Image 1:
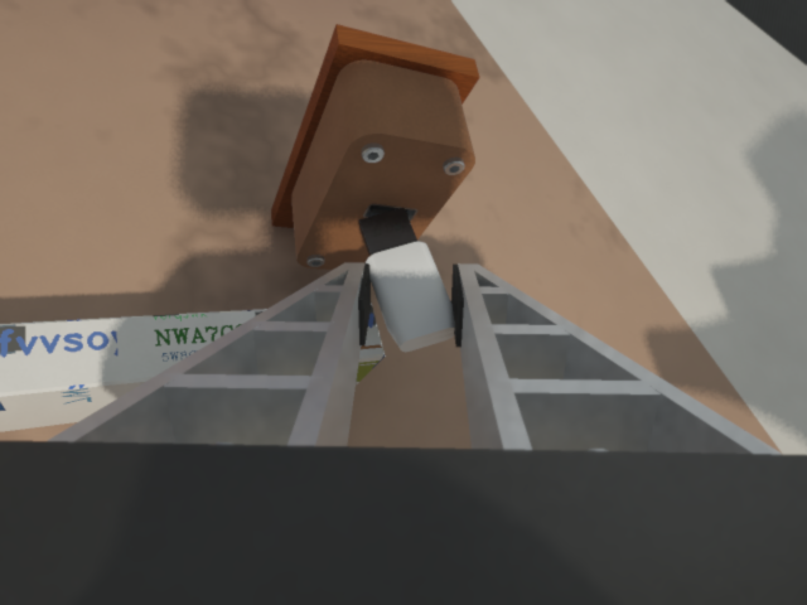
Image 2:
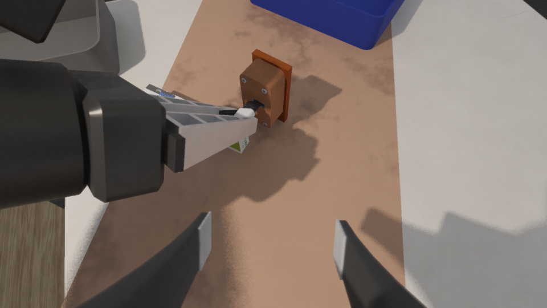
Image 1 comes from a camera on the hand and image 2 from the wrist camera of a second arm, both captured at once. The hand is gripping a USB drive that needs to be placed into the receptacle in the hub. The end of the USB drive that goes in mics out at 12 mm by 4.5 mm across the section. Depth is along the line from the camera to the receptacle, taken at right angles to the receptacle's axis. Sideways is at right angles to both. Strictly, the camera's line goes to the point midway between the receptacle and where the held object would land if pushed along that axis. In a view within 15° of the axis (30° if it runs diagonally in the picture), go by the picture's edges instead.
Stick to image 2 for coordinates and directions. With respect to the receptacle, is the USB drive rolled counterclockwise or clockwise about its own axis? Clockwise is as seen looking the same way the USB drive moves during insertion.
Counterclockwise

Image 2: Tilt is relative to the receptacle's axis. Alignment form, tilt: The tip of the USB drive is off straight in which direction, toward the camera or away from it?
The tip is off straight by 10° away from the camera.

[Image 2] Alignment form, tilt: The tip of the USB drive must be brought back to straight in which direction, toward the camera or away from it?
The tip must be brought back 10° toward the camera.

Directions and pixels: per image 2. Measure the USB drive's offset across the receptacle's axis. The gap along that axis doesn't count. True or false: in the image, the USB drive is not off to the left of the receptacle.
False

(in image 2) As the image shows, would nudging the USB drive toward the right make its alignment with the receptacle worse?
No

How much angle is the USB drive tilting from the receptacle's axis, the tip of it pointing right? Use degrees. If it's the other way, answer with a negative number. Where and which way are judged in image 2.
-3

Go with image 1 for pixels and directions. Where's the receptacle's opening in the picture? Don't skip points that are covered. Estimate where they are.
(390, 213)

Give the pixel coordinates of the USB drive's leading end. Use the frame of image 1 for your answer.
(381, 218)

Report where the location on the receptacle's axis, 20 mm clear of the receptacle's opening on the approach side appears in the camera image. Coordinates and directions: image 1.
(402, 281)

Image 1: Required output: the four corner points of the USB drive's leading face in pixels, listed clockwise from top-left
(358, 219), (404, 206), (404, 217), (359, 230)

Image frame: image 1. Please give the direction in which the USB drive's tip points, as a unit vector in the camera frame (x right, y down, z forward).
[-0.30, -0.83, 0.47]

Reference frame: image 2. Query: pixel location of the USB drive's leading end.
(254, 103)

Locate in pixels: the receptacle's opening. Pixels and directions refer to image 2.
(258, 103)

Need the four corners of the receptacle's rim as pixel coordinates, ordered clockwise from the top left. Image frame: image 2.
(252, 98), (264, 104), (264, 108), (252, 101)

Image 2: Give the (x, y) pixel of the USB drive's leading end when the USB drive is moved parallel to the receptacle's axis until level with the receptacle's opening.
(255, 101)

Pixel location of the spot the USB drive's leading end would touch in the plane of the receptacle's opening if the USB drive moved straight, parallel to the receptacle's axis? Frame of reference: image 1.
(380, 210)

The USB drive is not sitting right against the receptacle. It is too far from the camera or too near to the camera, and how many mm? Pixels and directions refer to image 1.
Too near to the camera, by 1.9 mm.

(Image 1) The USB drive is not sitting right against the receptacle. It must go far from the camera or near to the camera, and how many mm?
Far from the camera, by 1.9 mm.

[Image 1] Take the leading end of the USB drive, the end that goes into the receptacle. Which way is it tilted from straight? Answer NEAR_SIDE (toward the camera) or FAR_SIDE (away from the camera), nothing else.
FAR_SIDE

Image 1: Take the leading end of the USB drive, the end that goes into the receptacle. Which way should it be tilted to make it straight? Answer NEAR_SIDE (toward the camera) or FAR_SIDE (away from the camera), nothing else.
NEAR_SIDE
